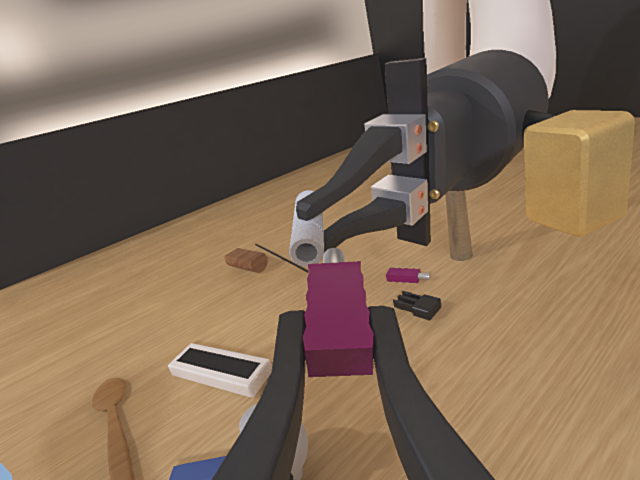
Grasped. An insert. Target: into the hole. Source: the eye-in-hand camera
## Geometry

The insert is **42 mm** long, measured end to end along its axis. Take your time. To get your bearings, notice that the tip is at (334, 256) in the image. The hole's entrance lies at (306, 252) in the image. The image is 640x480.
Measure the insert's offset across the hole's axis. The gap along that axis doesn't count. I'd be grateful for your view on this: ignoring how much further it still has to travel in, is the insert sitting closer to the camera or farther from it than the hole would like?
closer
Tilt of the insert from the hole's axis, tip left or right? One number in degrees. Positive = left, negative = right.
-1
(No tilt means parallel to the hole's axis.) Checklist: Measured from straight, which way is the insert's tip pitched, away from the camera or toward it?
The tip is pitched 2° away from the camera.
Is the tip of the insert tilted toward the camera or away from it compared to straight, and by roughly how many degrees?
Away from the camera, 2°
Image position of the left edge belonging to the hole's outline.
(295, 252)
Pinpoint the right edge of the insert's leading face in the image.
(344, 256)
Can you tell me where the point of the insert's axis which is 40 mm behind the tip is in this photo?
(339, 355)
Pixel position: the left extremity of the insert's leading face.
(323, 256)
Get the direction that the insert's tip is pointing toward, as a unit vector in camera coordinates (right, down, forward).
[0.02, -0.45, 0.89]
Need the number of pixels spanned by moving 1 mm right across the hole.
3.0
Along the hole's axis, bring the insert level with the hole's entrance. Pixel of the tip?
(333, 242)
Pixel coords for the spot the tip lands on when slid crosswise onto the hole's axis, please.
(305, 267)
